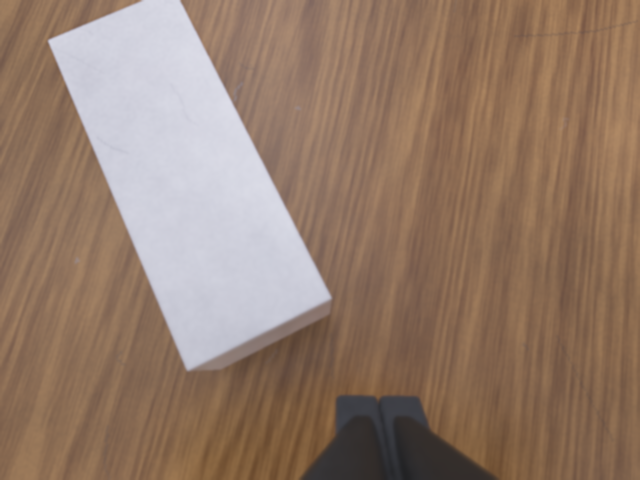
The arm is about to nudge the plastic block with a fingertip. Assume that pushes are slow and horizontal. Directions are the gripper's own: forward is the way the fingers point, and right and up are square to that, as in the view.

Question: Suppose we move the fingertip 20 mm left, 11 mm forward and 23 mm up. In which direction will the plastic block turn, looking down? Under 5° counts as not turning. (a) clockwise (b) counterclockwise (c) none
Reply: c

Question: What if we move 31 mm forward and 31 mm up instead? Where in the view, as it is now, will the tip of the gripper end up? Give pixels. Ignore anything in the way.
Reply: (367, 222)
